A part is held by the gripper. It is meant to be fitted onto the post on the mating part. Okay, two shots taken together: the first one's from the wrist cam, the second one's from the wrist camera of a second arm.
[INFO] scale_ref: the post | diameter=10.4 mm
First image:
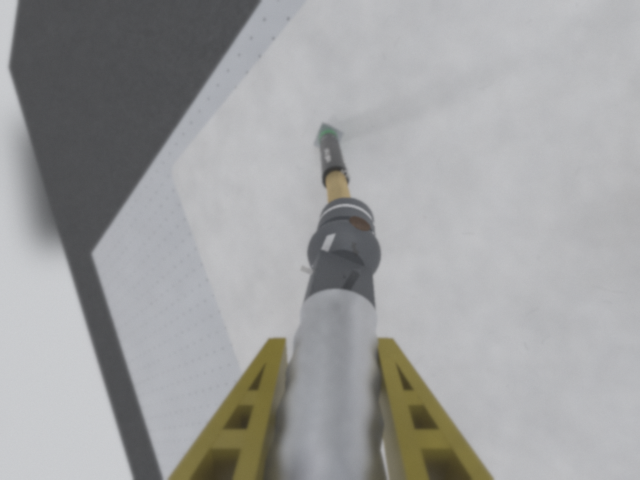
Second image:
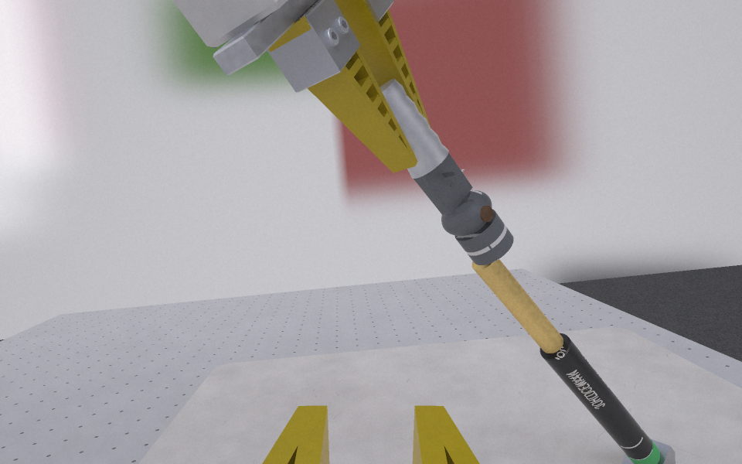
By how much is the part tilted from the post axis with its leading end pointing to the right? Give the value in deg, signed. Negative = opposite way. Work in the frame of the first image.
8
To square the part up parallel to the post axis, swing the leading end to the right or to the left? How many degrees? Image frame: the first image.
8° left
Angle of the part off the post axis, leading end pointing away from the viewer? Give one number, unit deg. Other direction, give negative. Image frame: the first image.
-1
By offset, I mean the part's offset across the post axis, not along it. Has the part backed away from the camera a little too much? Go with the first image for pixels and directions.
No
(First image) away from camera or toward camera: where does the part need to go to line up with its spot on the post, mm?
away from camera, 6.7 mm
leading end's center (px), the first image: (346, 222)
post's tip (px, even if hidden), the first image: (346, 237)
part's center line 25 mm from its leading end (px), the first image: (342, 267)
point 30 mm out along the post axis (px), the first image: (356, 293)
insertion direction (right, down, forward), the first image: [-0.04, -0.47, 0.88]
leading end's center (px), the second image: (493, 249)
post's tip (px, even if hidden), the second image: (480, 257)
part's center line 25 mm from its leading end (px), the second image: (457, 200)
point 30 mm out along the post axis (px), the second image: (437, 205)
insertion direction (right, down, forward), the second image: [0.62, 0.66, 0.43]
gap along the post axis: 1.8 mm
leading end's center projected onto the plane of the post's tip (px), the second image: (495, 252)
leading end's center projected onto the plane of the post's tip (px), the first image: (346, 219)
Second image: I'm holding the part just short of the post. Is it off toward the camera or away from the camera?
It's off toward the camera.
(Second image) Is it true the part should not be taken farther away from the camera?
No
